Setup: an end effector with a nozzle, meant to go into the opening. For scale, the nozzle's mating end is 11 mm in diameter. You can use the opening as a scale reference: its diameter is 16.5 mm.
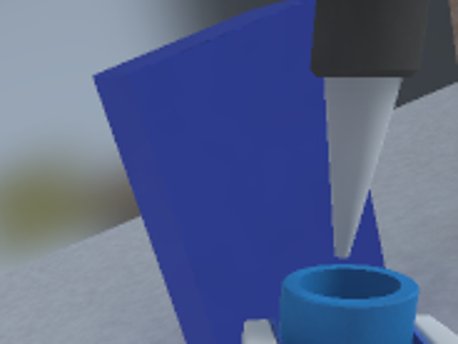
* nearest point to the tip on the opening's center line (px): (351, 252)

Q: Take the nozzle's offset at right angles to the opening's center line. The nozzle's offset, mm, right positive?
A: -2 mm

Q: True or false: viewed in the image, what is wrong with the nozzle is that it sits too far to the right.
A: False
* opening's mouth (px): (349, 282)
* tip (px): (341, 256)
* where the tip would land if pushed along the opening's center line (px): (339, 287)
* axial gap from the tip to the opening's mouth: 5 mm

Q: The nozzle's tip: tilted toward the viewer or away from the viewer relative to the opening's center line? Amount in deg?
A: toward, 3 degrees
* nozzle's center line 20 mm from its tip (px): (357, 121)
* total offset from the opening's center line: 3 mm
